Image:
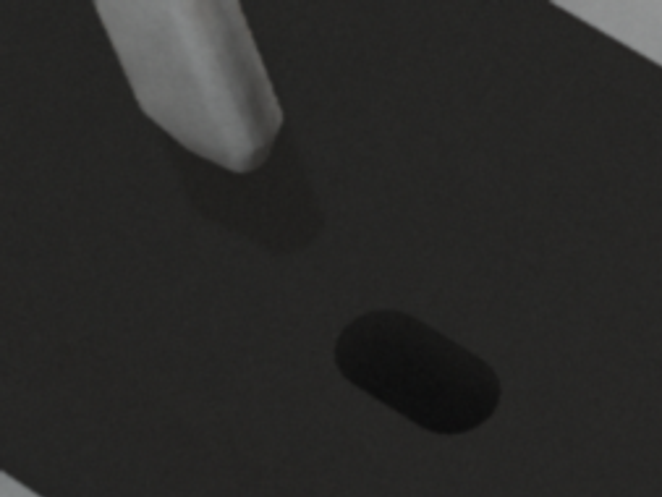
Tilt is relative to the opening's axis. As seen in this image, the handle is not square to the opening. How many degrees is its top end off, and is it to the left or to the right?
6 degrees, to the left
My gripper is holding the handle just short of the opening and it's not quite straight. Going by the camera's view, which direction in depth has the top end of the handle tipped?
Away from the camera
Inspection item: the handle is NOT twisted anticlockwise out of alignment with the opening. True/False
False
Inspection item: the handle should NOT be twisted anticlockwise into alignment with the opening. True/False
True
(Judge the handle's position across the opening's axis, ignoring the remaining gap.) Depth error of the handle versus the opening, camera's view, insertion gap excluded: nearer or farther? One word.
farther
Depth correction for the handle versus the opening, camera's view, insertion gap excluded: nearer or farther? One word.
nearer
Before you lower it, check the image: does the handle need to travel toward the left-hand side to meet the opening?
No
